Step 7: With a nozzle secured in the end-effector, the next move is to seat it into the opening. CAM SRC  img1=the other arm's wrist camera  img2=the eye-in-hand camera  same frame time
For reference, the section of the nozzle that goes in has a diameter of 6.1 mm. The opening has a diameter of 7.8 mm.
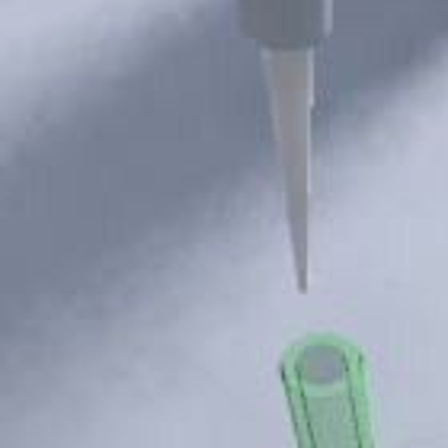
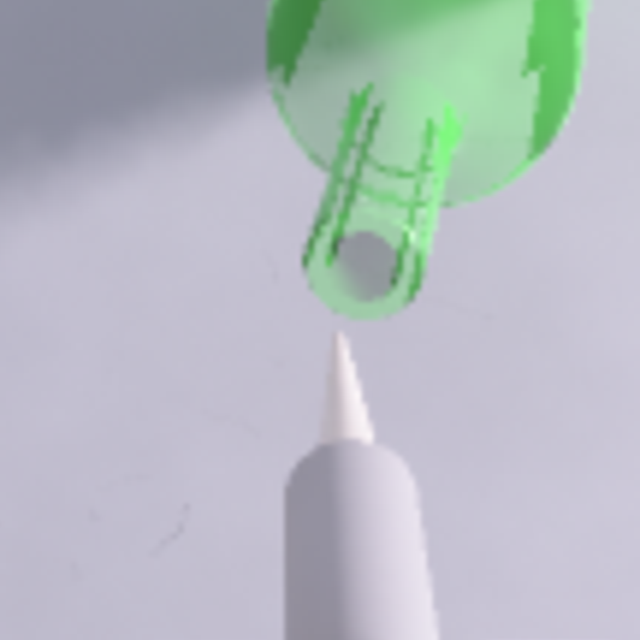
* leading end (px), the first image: [303, 290]
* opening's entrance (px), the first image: [321, 364]
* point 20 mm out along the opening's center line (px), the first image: [303, 273]
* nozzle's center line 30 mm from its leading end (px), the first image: [289, 87]
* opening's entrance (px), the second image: [363, 266]
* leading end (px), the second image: [338, 338]
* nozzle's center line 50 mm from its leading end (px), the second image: [355, 566]
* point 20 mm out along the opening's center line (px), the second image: [337, 358]
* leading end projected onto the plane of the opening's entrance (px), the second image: [359, 264]
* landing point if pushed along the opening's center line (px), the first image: [317, 364]
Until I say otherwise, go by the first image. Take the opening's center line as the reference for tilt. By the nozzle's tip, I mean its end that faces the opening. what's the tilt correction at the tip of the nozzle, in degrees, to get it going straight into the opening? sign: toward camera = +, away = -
-10°
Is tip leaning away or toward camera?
toward
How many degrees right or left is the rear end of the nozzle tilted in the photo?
6° right.
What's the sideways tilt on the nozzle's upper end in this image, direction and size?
Right, 6°
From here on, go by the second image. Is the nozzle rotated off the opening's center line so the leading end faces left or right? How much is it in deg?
left, 7°
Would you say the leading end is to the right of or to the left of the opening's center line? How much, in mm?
left, 0.5 mm
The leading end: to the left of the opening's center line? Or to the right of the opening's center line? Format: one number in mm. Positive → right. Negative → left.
-0.5
